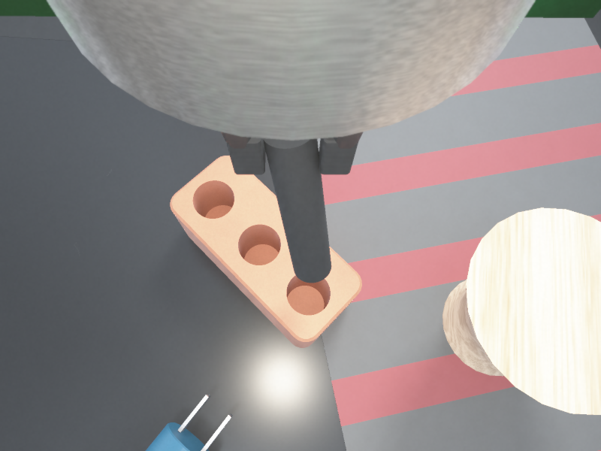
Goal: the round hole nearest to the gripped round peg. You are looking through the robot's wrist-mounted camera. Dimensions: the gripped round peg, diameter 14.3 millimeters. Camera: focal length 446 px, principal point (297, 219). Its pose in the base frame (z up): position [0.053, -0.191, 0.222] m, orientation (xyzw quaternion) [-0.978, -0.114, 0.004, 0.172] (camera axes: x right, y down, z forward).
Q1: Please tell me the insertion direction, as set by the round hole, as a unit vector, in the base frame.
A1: [0.00, 0.00, -1.00]

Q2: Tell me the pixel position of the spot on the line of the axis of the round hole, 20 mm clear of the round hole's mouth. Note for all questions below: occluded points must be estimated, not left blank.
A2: (311, 283)

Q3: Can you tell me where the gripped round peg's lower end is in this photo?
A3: (312, 266)

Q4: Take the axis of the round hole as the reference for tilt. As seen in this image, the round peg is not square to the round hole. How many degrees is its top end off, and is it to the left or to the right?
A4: 9 degrees, to the left

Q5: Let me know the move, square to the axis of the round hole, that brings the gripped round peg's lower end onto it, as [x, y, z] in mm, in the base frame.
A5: [1.0, -5.7, 0.0]

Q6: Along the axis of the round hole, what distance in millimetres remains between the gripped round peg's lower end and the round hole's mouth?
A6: Hard to tell when looking along the axis: roughly 18 to 38 mm. A side view would help.

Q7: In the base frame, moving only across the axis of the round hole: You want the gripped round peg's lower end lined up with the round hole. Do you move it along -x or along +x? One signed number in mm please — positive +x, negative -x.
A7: 1.0

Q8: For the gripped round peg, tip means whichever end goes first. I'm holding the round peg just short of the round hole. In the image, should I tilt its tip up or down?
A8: Up

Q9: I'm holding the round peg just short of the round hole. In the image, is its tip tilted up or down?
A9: Down

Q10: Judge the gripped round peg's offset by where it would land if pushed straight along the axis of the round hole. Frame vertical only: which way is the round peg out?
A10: Toward the top

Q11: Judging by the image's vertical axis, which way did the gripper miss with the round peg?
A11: Up

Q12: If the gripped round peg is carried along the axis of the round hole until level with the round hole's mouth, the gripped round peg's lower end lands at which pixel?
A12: (309, 279)

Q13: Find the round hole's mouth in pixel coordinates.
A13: (308, 292)

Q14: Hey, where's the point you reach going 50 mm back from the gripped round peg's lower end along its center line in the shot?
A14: (295, 172)

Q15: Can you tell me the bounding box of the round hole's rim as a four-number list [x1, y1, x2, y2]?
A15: [286, 271, 330, 315]

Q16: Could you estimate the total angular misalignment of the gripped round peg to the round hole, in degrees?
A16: 21 degrees
